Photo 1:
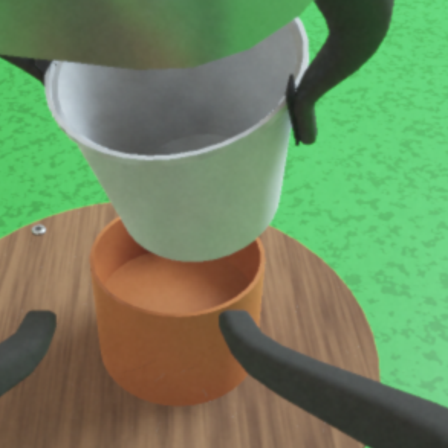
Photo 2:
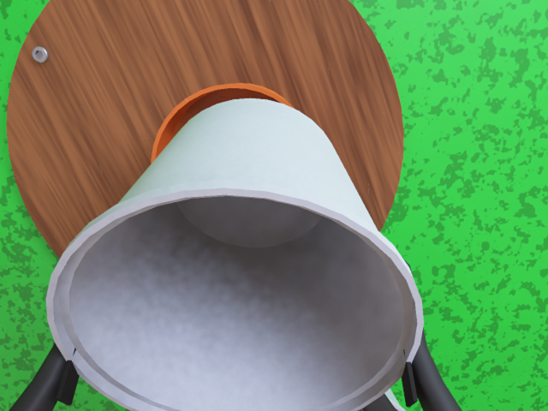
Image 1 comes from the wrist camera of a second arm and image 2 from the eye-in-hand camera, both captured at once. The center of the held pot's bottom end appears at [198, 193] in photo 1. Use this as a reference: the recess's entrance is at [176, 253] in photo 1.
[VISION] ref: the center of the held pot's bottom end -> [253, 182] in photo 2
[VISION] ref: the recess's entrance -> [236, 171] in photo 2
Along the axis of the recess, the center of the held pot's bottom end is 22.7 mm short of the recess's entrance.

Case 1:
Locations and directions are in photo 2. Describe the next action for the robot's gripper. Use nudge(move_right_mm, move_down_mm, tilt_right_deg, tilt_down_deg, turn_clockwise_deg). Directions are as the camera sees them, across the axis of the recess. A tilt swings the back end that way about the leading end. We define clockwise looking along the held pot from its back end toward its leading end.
nudge(-6.1, 2.0, 1, -18, 0)

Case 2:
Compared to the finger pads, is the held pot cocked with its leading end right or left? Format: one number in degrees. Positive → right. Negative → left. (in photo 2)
0.0
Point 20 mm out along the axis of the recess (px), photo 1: [175, 201]
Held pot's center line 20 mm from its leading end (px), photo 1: [189, 147]
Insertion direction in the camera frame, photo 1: [0.06, 0.77, 0.64]
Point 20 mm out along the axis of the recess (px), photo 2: [230, 186]
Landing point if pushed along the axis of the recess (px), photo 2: [255, 165]
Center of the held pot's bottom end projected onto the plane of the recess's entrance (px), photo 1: [197, 253]

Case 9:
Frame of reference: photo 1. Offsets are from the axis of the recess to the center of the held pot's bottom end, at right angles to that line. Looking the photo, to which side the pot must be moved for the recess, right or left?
Left

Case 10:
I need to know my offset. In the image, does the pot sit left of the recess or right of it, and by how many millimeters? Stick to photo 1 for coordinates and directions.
Right of it, 6.4 mm
